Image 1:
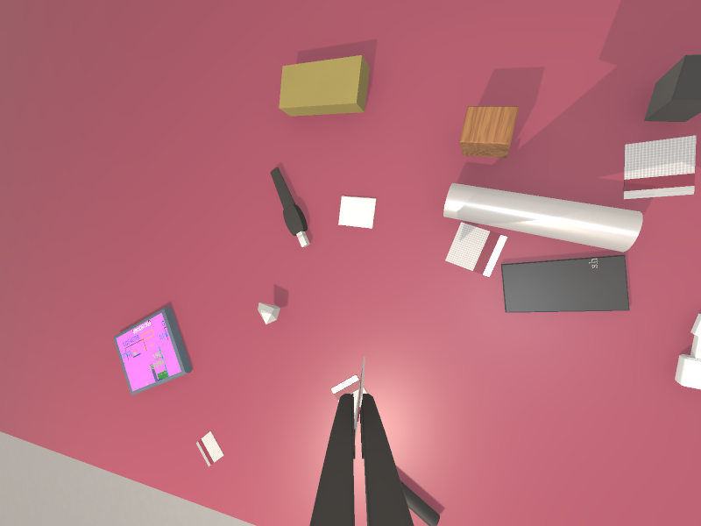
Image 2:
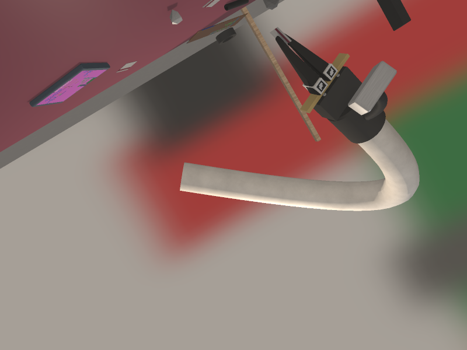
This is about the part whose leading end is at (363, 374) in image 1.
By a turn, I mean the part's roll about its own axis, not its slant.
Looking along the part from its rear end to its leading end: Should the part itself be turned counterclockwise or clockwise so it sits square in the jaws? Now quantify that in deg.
Clockwise, 6°

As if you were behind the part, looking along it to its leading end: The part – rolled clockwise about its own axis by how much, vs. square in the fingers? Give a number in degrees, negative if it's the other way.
-6

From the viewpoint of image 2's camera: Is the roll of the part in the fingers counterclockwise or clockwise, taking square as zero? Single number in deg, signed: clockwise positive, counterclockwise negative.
6

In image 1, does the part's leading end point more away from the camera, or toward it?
Toward

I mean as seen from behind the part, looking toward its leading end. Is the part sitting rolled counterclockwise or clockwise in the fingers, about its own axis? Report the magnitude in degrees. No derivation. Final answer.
Counterclockwise, 6°
